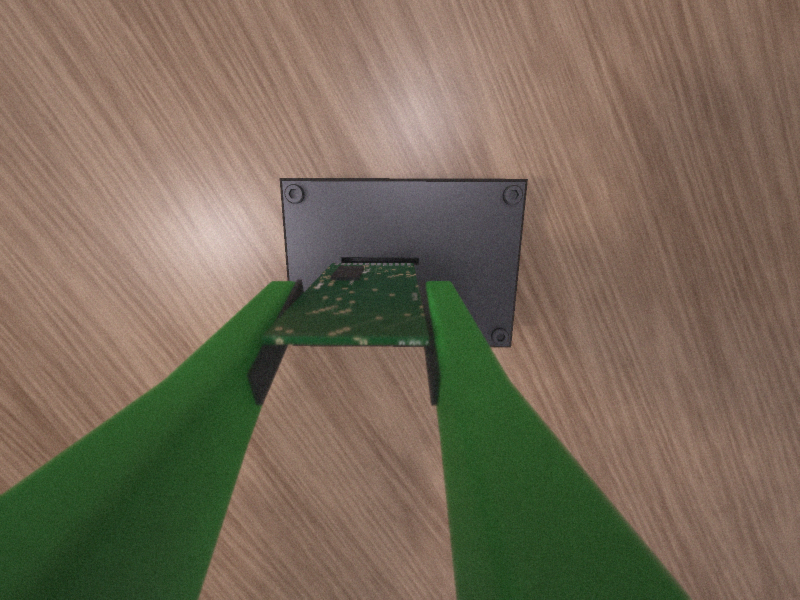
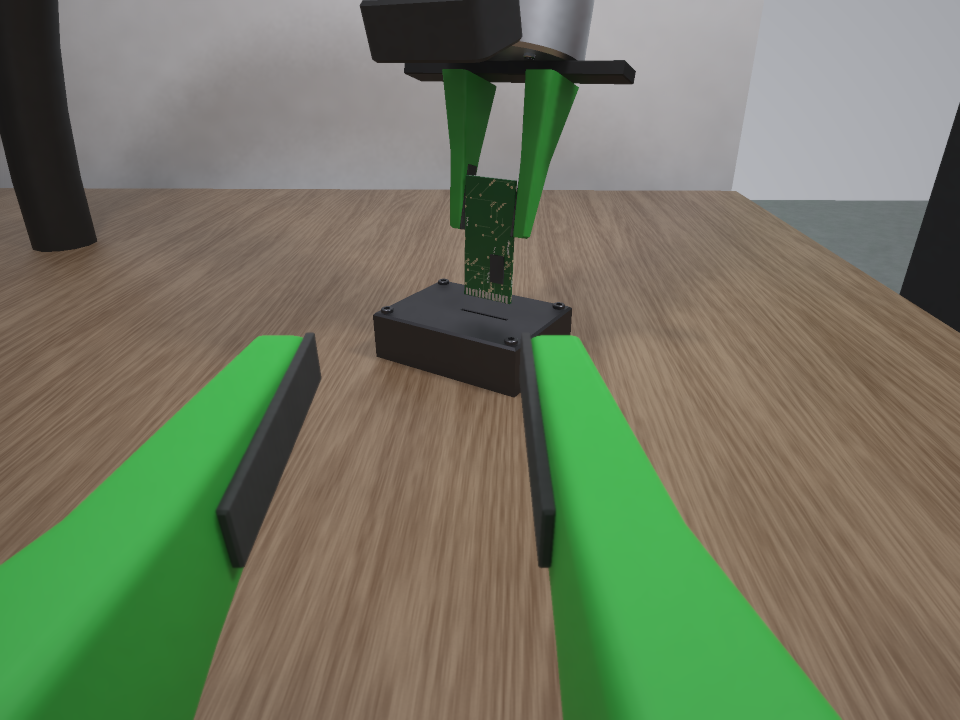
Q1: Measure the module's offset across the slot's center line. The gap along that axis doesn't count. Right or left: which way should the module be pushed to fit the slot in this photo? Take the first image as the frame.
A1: It should be pushed to the right.

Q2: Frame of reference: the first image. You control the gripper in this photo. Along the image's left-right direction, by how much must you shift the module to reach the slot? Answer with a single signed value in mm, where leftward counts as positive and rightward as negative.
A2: -2.0 mm

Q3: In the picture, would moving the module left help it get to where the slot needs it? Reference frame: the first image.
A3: No

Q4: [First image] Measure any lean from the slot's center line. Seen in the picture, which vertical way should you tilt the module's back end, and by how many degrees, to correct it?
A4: Up, 2°

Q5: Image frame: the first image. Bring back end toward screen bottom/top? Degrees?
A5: Toward screen top, 2°
